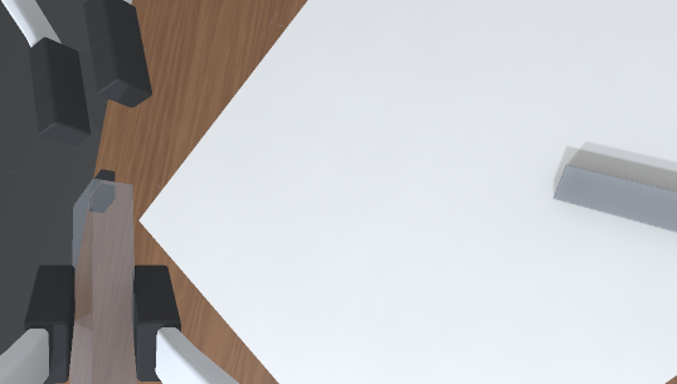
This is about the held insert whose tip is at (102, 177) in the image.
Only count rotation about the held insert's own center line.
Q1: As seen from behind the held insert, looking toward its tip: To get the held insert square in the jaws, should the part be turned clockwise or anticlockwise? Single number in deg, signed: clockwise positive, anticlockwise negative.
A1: -19
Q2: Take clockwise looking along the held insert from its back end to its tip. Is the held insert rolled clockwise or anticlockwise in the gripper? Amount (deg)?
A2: clockwise, 19 degrees
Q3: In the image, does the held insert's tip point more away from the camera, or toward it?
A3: away
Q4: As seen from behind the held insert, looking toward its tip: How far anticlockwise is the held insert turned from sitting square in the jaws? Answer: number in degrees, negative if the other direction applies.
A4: -19
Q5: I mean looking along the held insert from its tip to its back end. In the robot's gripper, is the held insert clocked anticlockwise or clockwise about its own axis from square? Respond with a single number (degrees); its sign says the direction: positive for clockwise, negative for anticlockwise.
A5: -19
